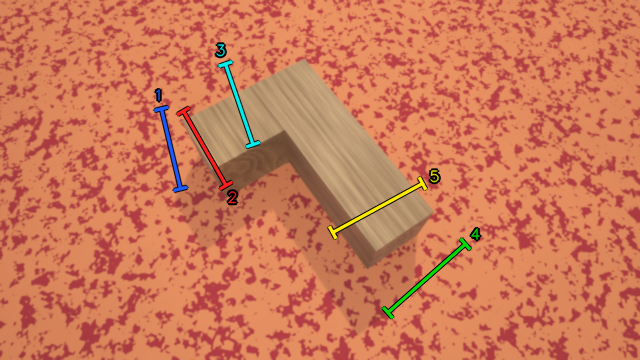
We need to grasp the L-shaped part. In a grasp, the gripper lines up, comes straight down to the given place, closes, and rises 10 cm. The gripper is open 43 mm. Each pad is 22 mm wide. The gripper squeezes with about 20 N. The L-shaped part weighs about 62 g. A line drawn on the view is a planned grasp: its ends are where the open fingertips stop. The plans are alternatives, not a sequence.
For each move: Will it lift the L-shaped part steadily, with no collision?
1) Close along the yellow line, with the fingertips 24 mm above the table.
Yes
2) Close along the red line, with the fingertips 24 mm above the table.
Yes
